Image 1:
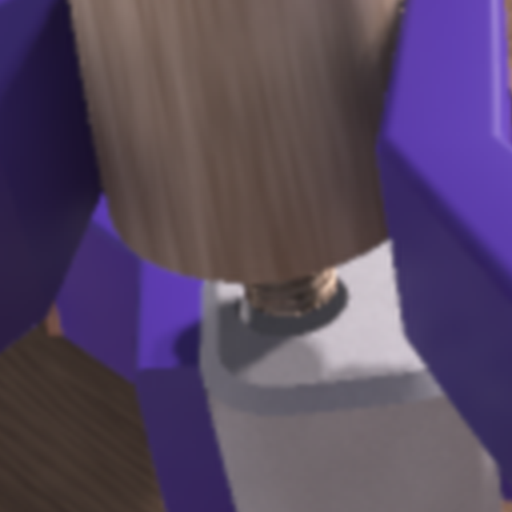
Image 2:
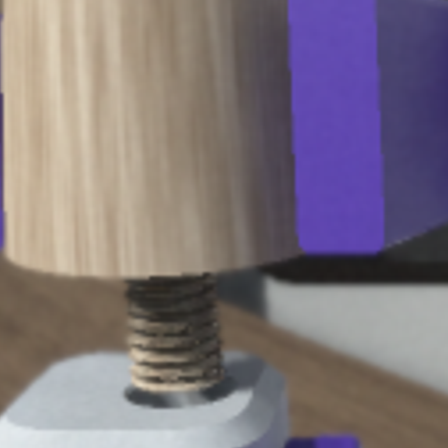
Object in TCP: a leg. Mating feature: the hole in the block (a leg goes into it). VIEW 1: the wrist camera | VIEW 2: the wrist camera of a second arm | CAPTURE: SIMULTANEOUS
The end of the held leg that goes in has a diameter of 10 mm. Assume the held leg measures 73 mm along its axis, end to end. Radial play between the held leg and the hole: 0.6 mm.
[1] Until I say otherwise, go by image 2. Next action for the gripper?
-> It's lined up and straight, so guide it straight in.
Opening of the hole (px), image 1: [291, 300]
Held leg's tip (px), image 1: [290, 288]
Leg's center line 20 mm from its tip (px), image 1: [259, 134]
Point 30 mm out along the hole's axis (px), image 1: [251, 58]
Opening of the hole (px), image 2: [180, 389]
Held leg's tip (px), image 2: [178, 379]
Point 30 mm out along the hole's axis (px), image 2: [155, 95]
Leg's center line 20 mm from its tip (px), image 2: [164, 184]
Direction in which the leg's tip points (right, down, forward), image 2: [0.04, 0.99, 0.10]
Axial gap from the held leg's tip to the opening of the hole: 1.2 mm
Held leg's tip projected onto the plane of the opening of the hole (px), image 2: [179, 390]
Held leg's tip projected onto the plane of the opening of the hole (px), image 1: [292, 297]
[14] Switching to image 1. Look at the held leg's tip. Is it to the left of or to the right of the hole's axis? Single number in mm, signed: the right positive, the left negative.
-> 0.1
